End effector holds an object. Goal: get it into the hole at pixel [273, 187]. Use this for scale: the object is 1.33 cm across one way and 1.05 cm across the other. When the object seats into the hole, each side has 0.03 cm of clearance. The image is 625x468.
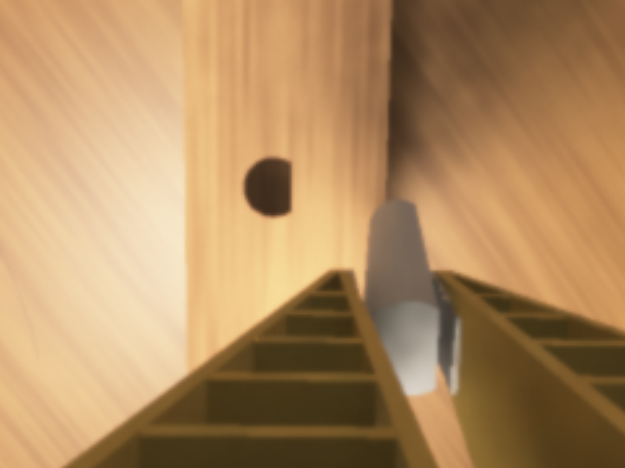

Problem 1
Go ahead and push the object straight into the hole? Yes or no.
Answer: No. Tilt the object's back end 3° right, pivoting on its tip. Shift the object 28 mm left and 9 mm up in the image. Then slide it straight in.

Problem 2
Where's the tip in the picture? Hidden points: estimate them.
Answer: (397, 228)

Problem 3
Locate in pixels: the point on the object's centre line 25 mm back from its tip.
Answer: (400, 250)

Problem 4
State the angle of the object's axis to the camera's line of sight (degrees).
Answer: 10

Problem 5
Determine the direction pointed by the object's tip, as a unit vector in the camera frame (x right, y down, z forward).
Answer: [0.08, -0.21, 0.97]

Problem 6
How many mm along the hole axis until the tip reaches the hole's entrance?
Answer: Can't tell exactly from nearly end-on: about 0 to 14 mm. A look from the side would settle it.

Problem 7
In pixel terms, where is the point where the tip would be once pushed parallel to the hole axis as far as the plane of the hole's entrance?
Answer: (396, 225)

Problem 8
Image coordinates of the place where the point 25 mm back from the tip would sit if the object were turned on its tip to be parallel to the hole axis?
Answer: (406, 251)

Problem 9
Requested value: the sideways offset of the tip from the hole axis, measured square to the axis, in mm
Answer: 30
